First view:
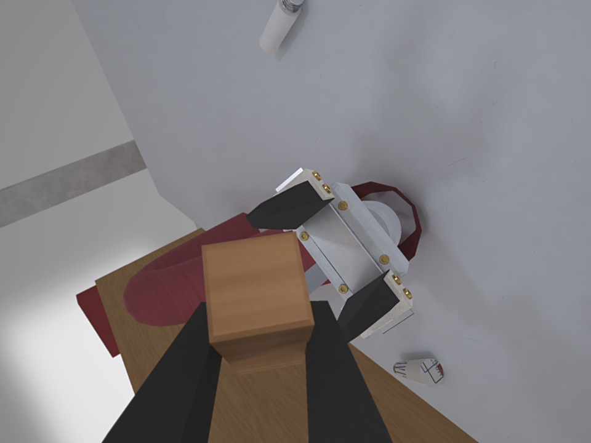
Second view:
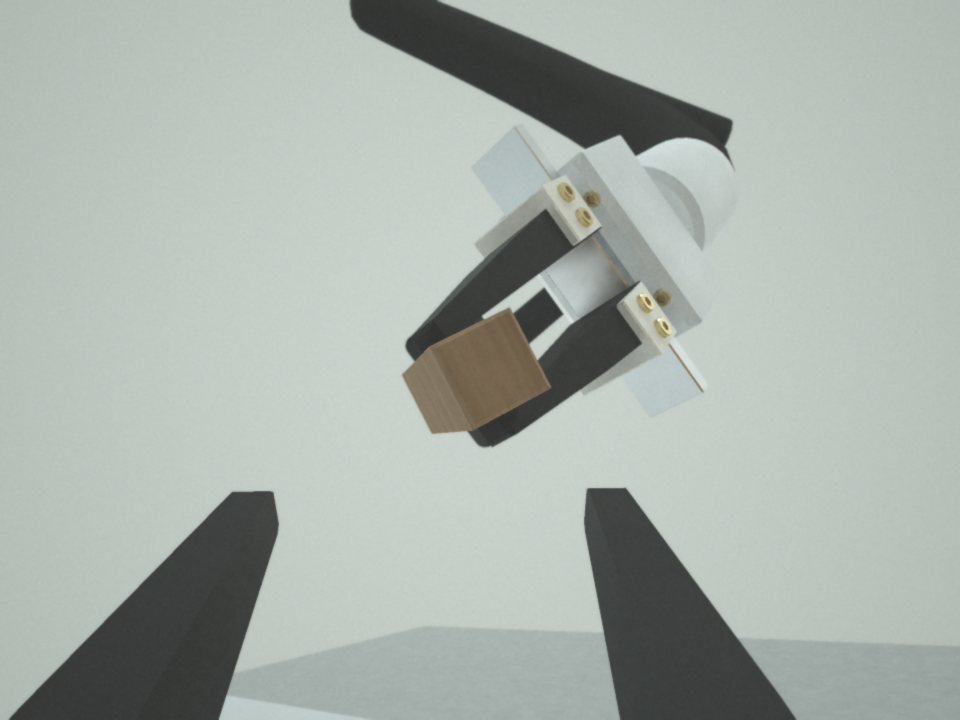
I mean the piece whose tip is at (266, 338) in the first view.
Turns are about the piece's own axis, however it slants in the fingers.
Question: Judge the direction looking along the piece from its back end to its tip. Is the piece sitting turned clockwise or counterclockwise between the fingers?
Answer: Counterclockwise
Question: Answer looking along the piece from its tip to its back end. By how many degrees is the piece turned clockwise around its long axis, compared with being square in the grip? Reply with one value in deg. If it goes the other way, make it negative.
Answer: 10
